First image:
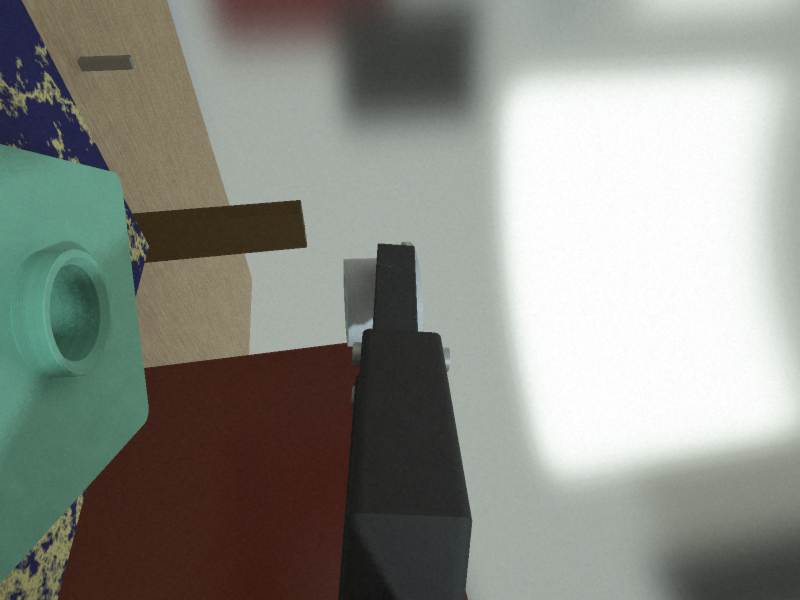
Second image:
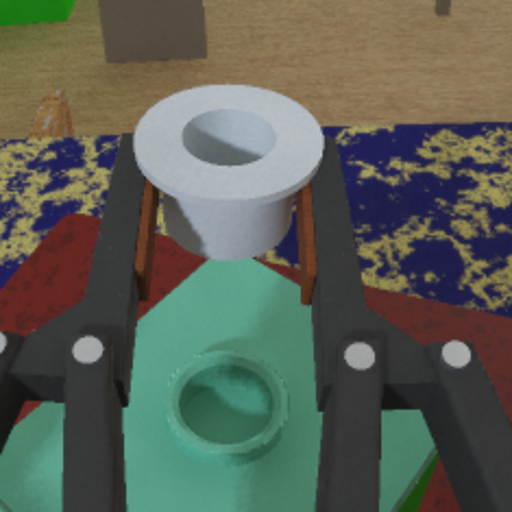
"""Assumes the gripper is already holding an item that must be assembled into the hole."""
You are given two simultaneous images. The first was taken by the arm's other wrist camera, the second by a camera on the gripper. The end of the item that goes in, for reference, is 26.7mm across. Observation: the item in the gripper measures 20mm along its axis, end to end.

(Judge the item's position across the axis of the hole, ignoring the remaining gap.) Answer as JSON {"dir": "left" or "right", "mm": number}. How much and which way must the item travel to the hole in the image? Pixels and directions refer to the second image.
{"dir": "right", "mm": 1.0}

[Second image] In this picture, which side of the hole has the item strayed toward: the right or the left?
It has strayed toward the left.

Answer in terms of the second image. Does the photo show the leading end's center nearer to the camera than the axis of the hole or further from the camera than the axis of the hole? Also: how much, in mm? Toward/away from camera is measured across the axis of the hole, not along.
1.3 mm nearer
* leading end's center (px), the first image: (345, 302)
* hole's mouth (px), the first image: (83, 312)
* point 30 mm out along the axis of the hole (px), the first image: (194, 307)
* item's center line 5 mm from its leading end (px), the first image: (362, 302)
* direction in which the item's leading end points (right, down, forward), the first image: [-0.99, 0.04, -0.14]
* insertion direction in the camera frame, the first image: [-0.99, 0.04, -0.15]
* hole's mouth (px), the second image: (226, 399)
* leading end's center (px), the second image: (227, 213)
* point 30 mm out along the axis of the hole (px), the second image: (228, 337)
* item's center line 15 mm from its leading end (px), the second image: (228, 157)
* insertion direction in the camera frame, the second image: [-0.02, 0.77, 0.63]
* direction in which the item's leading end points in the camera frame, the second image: [-0.02, 0.77, 0.64]
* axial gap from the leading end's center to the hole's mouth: 74.1 mm
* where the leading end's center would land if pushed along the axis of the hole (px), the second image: (223, 403)
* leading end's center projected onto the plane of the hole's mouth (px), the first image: (80, 313)

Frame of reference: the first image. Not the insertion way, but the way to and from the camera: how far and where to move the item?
1.6 mm farther from the camera

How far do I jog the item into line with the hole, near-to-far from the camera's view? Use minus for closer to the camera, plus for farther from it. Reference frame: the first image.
+1.6 mm
